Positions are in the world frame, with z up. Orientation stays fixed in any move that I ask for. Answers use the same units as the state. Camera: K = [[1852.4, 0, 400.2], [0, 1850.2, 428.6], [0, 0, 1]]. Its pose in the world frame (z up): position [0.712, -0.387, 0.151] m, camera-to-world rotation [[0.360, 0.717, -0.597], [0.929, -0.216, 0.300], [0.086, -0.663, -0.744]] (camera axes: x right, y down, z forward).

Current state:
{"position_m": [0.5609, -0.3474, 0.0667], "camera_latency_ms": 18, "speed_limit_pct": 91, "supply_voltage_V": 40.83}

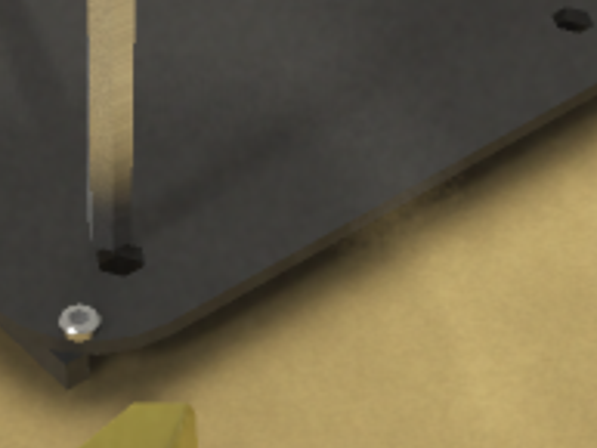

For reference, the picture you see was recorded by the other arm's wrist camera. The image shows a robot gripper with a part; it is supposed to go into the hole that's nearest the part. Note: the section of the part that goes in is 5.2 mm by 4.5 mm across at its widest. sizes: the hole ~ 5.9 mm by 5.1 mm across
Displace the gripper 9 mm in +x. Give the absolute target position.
[0.5699, -0.3474, 0.0667]
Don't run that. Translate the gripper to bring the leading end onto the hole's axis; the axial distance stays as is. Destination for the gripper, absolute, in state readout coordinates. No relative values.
[0.5634, -0.3469, 0.0667]
